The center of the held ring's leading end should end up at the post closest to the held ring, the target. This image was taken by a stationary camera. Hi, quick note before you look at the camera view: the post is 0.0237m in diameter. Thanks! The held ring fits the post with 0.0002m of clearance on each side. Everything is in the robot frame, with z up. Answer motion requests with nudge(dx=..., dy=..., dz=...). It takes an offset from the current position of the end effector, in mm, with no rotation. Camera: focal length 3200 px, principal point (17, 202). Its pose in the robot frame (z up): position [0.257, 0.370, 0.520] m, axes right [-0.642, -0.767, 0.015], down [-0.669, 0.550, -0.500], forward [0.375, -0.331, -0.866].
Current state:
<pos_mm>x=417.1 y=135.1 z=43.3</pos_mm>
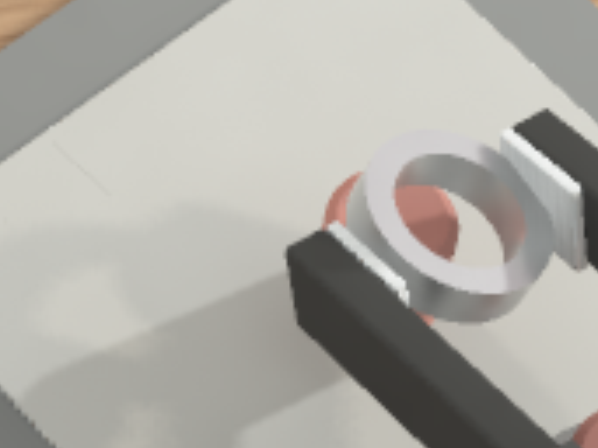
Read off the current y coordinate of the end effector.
135.1

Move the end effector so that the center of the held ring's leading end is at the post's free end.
nudge(dx=11.6, dy=-1.8, dz=-10.0)

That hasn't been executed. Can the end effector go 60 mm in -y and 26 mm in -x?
nudge(dx=-26.0, dy=-60.0, dz=0.0)
